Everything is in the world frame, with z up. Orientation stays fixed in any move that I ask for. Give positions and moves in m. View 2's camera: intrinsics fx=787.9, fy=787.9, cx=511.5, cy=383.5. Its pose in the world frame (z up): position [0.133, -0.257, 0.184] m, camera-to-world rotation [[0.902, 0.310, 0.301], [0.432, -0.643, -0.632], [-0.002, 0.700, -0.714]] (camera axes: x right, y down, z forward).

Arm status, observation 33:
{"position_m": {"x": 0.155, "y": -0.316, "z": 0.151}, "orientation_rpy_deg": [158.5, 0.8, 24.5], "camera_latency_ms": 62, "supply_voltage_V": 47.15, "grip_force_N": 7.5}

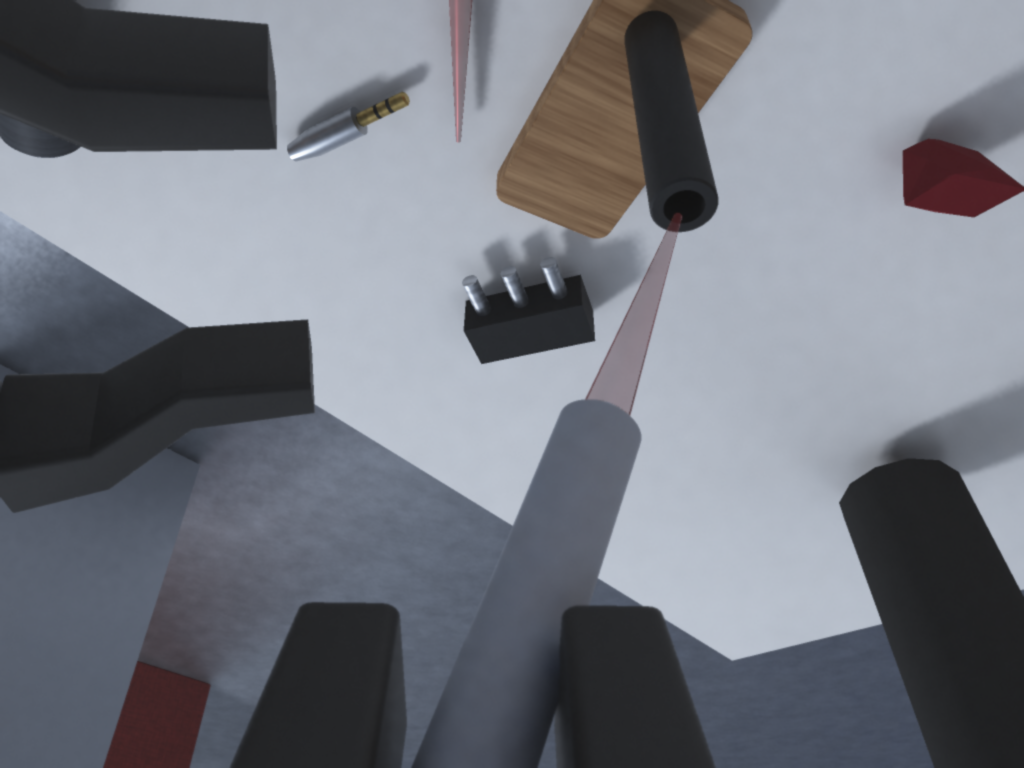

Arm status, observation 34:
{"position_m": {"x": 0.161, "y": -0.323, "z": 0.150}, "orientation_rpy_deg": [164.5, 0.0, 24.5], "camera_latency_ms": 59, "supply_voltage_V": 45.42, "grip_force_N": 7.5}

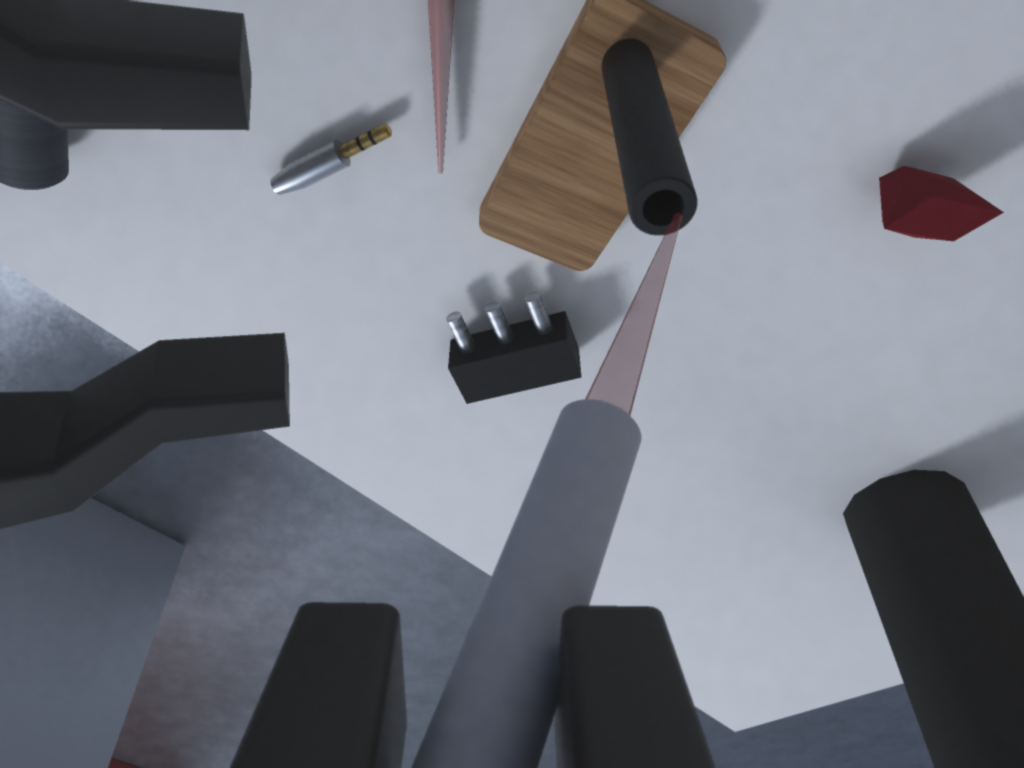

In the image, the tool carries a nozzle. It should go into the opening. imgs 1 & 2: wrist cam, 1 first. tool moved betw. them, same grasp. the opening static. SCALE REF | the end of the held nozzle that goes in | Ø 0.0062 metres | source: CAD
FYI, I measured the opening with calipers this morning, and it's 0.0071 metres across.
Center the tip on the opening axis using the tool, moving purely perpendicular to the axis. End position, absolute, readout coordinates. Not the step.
{"x": 0.163, "y": -0.328, "z": 0.150}
